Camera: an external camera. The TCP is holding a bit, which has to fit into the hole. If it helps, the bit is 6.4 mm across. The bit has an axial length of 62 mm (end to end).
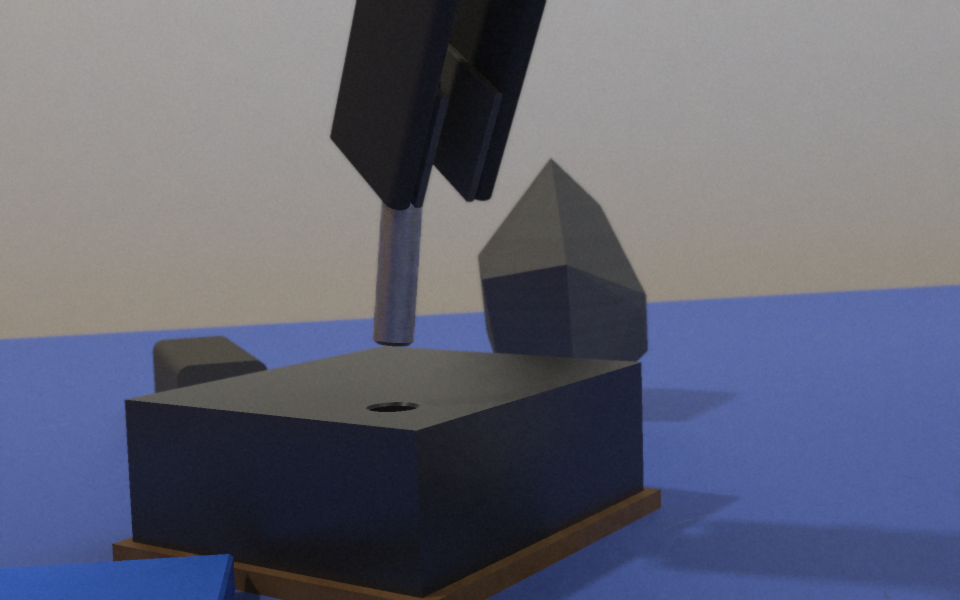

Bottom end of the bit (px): (392,344)
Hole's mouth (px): (392,406)
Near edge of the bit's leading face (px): (393,346)
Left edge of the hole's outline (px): (368,408)
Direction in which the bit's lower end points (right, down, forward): [-0.07, 0.99, 0.10]
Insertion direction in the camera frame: [0.03, 0.99, 0.10]
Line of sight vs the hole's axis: 79.8°
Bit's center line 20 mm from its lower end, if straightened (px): (388,215)
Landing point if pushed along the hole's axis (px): (395,405)

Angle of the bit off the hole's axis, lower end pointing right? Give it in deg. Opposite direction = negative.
-5.8

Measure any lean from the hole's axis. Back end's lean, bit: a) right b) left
a

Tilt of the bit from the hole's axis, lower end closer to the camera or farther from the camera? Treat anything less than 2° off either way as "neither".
neither
